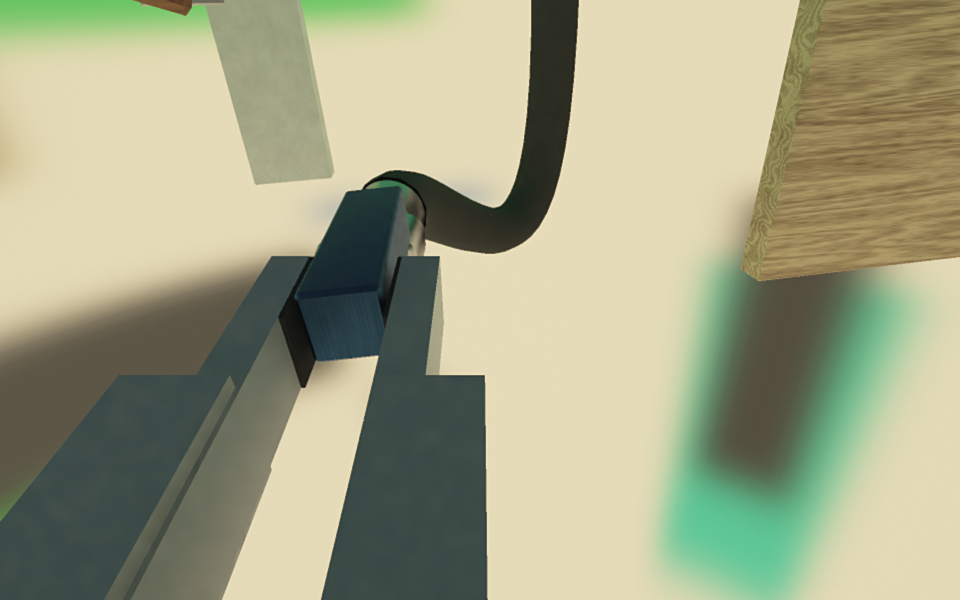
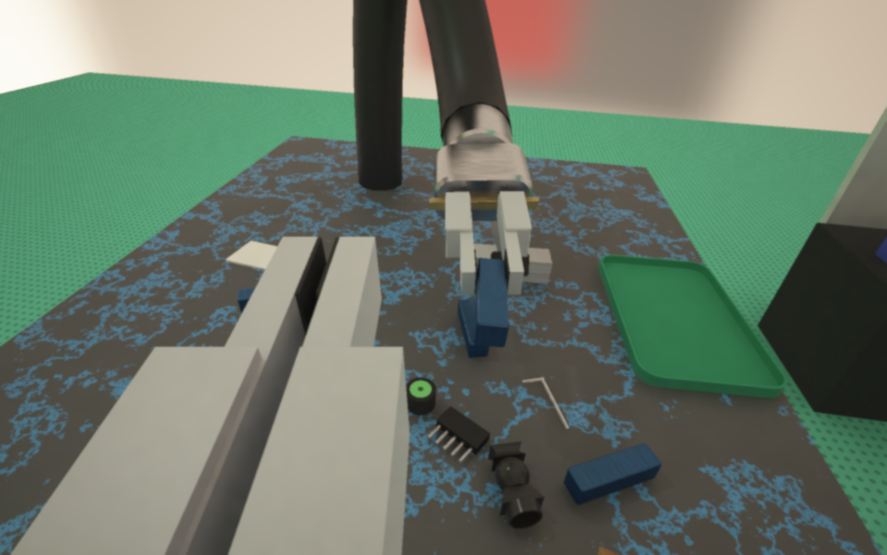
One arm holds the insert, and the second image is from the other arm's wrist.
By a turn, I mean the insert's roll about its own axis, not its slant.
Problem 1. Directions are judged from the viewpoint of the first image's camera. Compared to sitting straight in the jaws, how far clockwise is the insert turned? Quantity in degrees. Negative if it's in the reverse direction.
-5
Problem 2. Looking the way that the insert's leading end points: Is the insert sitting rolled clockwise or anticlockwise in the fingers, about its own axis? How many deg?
anticlockwise, 5°
